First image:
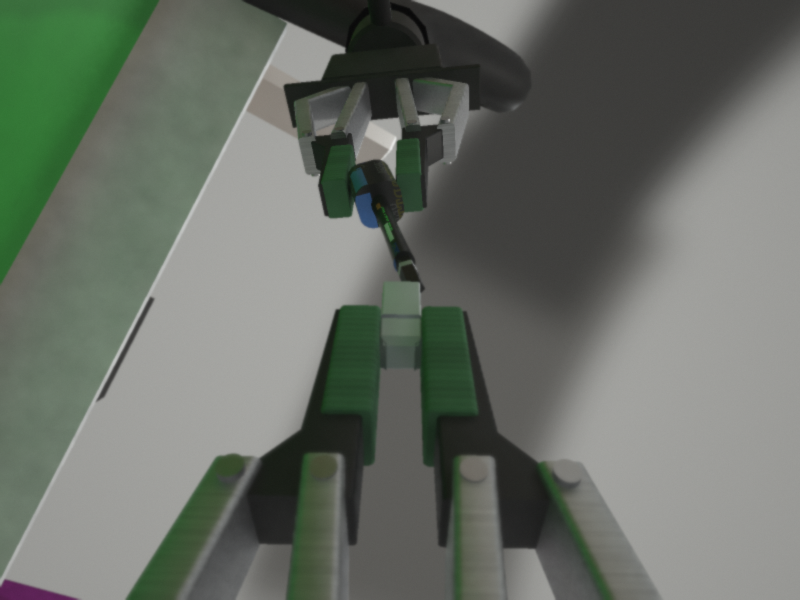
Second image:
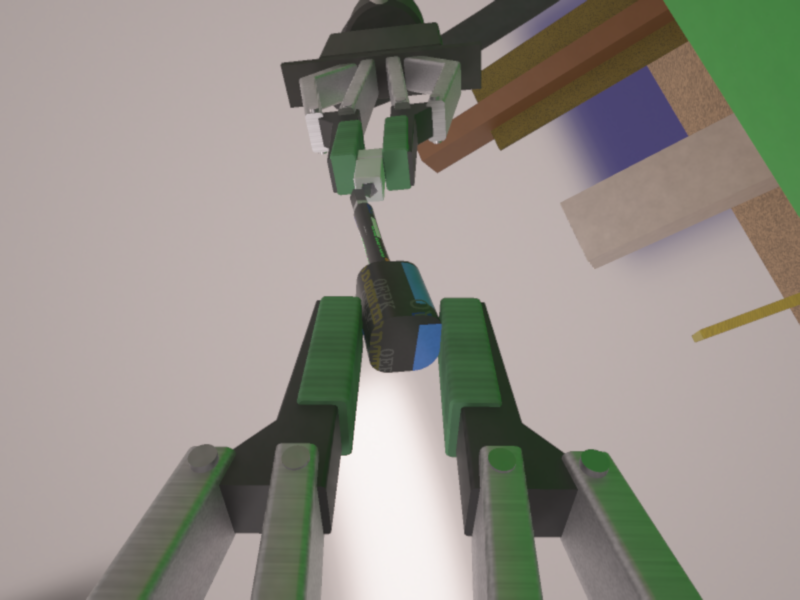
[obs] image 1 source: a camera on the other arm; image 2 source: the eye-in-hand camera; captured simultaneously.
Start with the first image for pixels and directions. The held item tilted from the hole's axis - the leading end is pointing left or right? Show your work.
Leading end at (415,289)
50 mm back along its center line: (383,212)
If it were straight, that would be at (413,213)
The difference has a component of 29.9 px left
At about 2.78 px/mm, that's 29.9 / 2.78 = 10.8 mm
Its rear end leans asin(10.8 / 50) = 12° that way, so its leading end points right
So: Right

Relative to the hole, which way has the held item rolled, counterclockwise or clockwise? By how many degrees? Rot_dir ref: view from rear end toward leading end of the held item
Clockwise, 12 degrees

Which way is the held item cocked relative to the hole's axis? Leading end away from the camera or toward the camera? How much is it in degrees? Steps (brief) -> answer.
Leading end at (415,289)
50 mm back along its center line: (383,212)
If it were straight, that would be at (413,213)
The difference has a component of 2.1 px toward the camera
At about 2.57 px/mm, that's 2.1 / 2.57 = 0.8 mm
Its rear end leans asin(0.8 / 50) = 1° that way, so its leading end points away from the camera
So: Away, 1 degree
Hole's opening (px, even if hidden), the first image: (401,296)
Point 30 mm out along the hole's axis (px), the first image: (402,244)
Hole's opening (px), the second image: (369,189)
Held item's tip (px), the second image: (357,194)
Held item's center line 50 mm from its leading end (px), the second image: (383,274)
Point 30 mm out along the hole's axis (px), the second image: (363,235)
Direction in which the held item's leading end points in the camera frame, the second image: [-0.21, -0.60, 0.77]
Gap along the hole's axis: 3.4 mm
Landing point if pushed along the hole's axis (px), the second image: (358,190)
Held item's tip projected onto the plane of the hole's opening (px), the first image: (415,295)

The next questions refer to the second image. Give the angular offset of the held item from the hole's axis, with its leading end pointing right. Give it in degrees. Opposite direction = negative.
-12

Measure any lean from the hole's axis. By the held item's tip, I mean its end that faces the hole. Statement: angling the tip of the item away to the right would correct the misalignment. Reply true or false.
true
